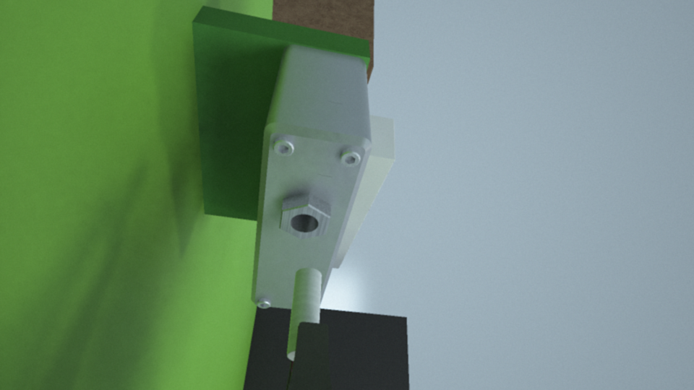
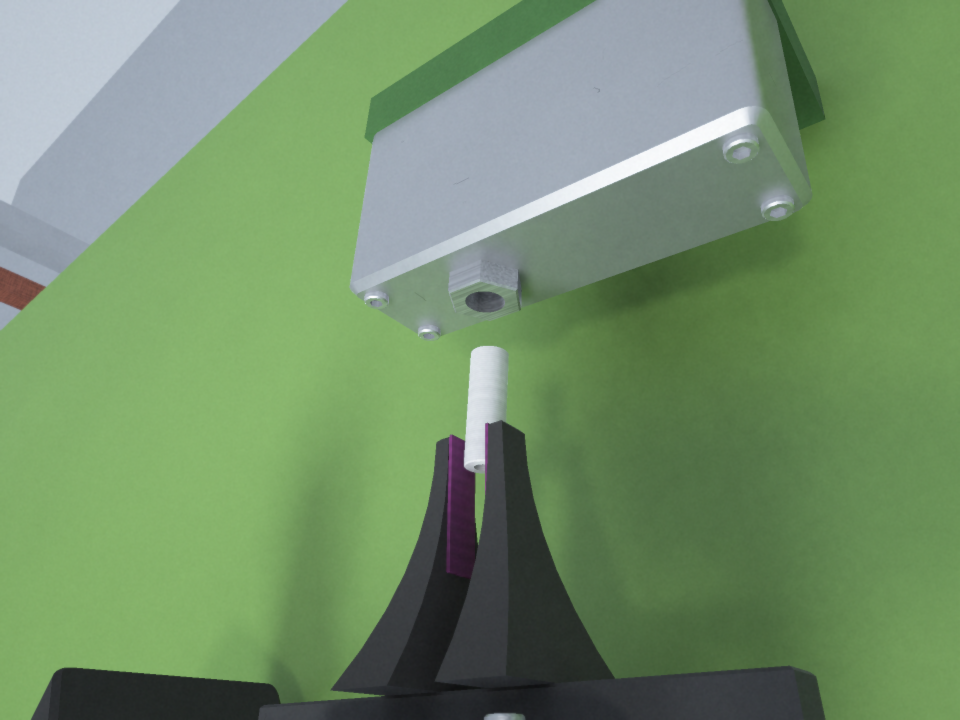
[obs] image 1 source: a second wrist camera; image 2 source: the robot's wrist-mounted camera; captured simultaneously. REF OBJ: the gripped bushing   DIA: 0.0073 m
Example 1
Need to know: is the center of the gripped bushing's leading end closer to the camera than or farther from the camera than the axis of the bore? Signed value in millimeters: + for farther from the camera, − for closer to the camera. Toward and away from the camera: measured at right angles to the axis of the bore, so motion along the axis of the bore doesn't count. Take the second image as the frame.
-4.8

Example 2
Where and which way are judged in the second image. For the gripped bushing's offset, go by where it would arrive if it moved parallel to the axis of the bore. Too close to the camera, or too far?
Too close.
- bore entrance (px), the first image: (304, 223)
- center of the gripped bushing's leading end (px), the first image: (308, 275)
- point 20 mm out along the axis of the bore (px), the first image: (298, 281)
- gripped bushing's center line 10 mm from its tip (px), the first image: (305, 307)
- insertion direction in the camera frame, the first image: [0.00, -0.71, 0.70]
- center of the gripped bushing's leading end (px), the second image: (489, 354)
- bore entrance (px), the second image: (485, 302)
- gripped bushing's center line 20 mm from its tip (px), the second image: (484, 452)
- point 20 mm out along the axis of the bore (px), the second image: (480, 388)
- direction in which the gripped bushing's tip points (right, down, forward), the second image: [0.05, -0.89, 0.46]
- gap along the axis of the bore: 14.9 mm
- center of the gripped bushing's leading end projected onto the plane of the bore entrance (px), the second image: (493, 289)
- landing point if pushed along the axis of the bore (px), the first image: (311, 233)

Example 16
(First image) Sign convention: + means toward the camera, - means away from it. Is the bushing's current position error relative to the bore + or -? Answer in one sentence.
The error is -.

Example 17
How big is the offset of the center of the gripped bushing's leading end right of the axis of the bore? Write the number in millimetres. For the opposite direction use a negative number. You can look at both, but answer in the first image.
2.4
